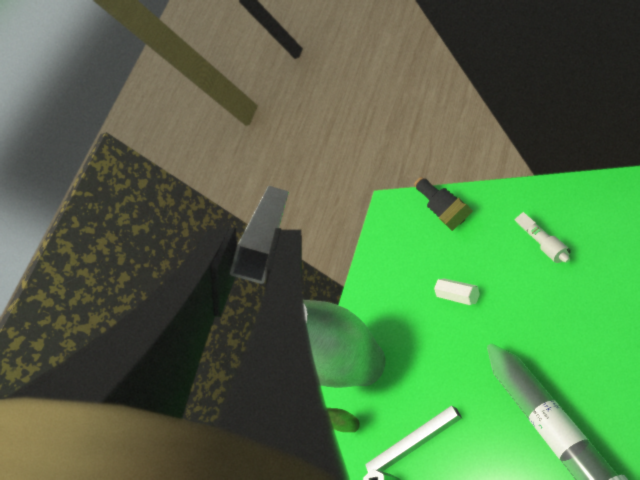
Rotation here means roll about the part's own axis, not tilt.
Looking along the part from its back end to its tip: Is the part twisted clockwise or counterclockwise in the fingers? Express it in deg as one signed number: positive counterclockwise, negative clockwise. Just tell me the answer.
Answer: -16
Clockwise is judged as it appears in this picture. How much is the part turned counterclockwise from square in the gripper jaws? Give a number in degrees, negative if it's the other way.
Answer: -16
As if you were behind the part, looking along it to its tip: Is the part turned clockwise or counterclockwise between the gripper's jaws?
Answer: clockwise
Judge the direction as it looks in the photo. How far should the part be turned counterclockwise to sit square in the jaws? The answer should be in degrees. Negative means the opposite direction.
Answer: +16
